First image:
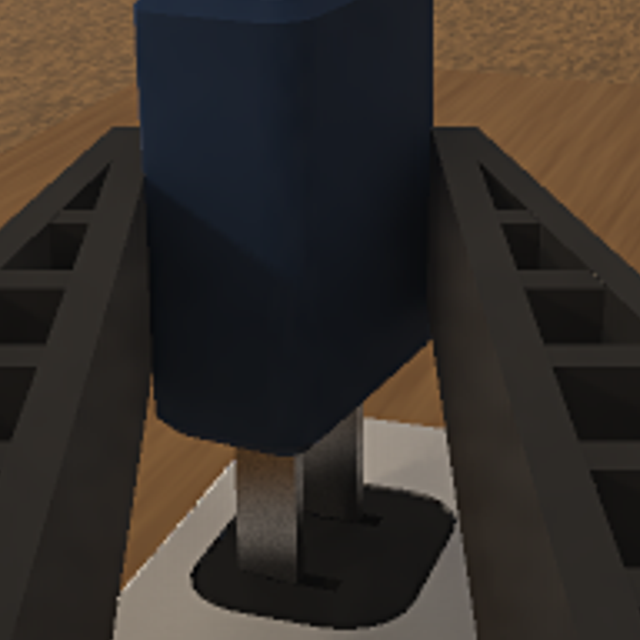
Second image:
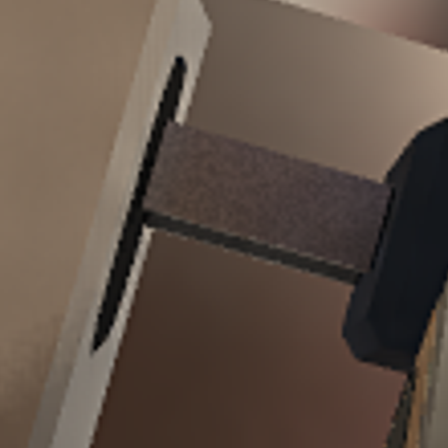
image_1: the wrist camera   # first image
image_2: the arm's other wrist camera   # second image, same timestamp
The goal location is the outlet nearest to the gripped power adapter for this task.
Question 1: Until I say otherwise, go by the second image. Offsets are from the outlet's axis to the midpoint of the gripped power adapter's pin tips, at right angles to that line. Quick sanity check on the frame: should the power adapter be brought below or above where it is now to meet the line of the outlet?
Below
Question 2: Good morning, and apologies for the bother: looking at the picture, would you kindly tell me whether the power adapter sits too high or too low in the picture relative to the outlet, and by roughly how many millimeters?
Too high, by 2.2 mm
